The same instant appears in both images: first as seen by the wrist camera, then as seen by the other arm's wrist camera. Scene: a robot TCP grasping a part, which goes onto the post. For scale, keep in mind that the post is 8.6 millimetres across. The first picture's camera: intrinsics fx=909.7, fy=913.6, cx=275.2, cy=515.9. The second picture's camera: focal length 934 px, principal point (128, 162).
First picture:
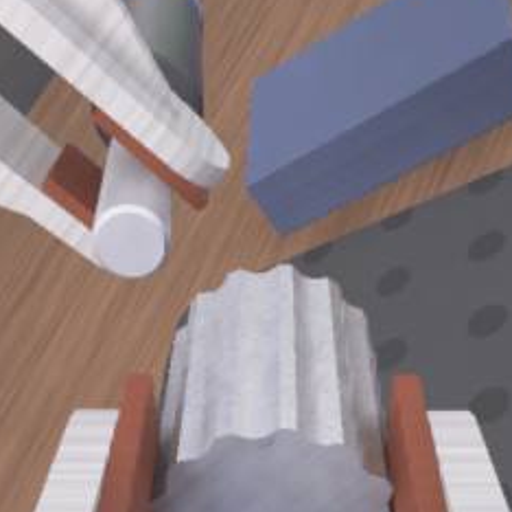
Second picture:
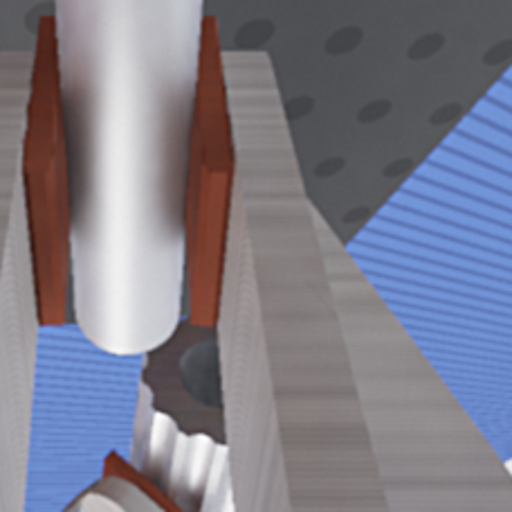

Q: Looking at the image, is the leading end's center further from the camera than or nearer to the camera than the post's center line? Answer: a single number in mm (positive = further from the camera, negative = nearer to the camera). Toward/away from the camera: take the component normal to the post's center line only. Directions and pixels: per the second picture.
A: +10.8
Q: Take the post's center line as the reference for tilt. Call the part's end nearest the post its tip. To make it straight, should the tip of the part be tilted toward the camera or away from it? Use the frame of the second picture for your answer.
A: The tip should be tilted 2° toward the camera.
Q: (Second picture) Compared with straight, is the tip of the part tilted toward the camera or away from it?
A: The tip is tilted 2° away from the camera.
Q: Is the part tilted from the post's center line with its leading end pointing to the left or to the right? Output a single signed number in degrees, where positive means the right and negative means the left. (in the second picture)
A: +3
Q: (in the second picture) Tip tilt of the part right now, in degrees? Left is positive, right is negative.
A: -3°
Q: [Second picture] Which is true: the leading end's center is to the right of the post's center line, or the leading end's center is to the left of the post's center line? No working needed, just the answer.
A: Right
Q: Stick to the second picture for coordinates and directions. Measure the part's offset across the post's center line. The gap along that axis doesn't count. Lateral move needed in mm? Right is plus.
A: -9.2 mm
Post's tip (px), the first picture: (130, 245)
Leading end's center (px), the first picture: (274, 357)
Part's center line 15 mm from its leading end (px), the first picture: (273, 463)
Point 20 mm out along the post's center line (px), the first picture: (118, 337)
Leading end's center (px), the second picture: (219, 373)
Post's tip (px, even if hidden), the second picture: (127, 312)
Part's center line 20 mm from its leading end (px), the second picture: (198, 461)
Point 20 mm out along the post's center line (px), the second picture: (127, 428)
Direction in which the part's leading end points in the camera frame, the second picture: [0.06, -0.71, -0.70]
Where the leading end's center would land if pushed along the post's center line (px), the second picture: (240, 222)
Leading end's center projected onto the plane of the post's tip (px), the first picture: (259, 233)
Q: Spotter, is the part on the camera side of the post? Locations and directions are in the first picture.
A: Yes
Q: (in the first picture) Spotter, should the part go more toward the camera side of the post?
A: No
